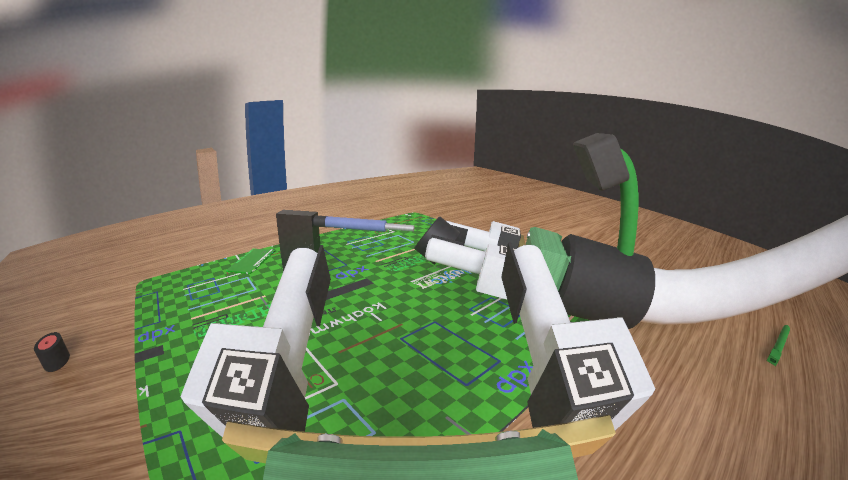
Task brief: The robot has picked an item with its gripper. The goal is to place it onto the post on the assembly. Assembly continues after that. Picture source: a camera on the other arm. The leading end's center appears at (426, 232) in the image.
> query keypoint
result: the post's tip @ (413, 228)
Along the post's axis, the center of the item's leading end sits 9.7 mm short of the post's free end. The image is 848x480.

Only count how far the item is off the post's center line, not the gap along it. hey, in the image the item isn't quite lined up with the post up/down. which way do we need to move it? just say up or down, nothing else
up
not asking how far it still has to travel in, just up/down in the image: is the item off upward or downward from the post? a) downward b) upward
a
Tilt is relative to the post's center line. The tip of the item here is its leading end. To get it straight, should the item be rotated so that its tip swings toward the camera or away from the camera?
Away from the camera
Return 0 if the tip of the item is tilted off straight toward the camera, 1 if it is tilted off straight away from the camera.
0
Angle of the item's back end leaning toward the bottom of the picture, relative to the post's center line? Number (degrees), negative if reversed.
34
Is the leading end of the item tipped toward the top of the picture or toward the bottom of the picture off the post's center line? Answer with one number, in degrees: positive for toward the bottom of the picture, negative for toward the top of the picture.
-34
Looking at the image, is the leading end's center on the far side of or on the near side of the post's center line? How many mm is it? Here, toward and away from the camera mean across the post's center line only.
Can't tell exactly from this view: somewhere between 1.0 mm to the far side and 19.0 mm to the far side. A closer look or another angle would help.
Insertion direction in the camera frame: [-0.98, -0.09, 0.15]
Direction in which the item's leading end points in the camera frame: [-0.78, -0.62, 0.02]
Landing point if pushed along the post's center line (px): (414, 231)
